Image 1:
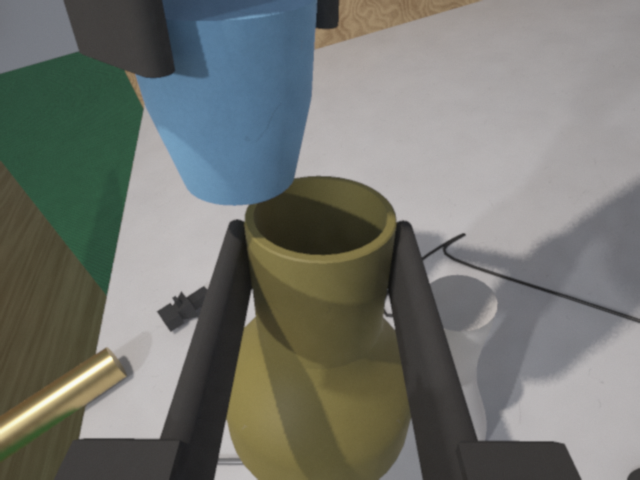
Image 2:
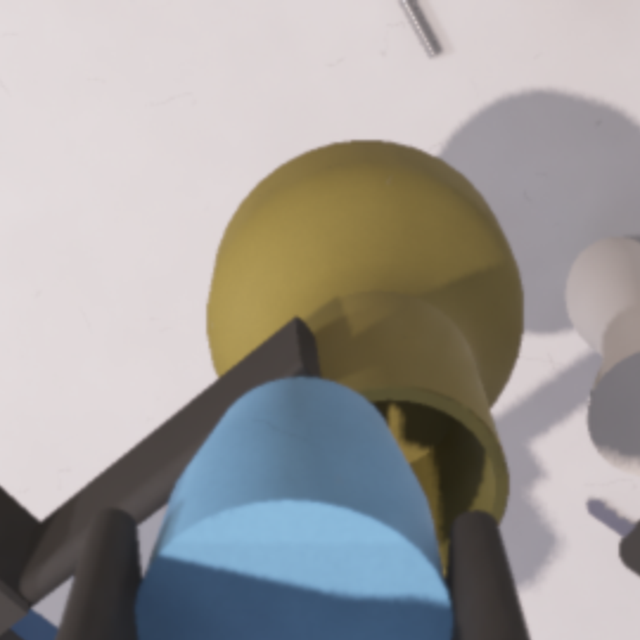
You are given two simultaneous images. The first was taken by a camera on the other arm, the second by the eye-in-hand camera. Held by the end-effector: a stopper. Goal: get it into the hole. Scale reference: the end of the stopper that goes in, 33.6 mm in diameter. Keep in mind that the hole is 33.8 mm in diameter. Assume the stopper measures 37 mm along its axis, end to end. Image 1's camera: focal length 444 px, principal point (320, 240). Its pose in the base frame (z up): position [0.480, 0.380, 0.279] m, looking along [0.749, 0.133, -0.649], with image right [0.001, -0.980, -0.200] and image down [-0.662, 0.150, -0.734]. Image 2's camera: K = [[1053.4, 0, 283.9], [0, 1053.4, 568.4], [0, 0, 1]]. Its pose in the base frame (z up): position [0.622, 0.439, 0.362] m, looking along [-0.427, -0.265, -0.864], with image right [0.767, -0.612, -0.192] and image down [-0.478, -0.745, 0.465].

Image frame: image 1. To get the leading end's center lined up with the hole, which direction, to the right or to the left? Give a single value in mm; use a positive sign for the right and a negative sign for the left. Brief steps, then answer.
Leading end at (240, 173), hole at (320, 212)
Gap along the axis ≈ 12.1 mm
Pushed straight in, it lands at (245, 215)
Its miss has a component of 75.2 px to the left
Scale that way ≈ 3.98 px/mm
Offset = 75.2 / 3.98 = 18.9 mm
So: 18.9

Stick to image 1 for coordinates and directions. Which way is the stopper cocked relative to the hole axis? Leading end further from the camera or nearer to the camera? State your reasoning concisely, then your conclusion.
If it were straight, the stopper would be seen about 61° from end-on
It's seen about 59° from end-on
Its tail end leans 61 - 59 = 2° nearer to the camera, so its leading end points further from the camera
So: Further
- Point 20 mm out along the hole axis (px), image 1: (321, 139)
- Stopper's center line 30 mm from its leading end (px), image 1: (223, 37)
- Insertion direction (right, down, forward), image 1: [-0.01, 0.79, 0.61]
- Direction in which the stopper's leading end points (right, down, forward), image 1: [-0.01, 0.76, 0.65]
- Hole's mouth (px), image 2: (386, 497)
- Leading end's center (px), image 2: (303, 460)
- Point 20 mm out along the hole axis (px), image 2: (396, 571)
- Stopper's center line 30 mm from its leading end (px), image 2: (295, 592)
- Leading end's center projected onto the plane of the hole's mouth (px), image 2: (302, 420)

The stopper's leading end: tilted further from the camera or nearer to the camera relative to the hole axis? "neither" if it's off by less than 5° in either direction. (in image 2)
neither

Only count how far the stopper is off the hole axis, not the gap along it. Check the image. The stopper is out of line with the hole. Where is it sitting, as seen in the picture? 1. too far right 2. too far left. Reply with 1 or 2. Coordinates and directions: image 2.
2
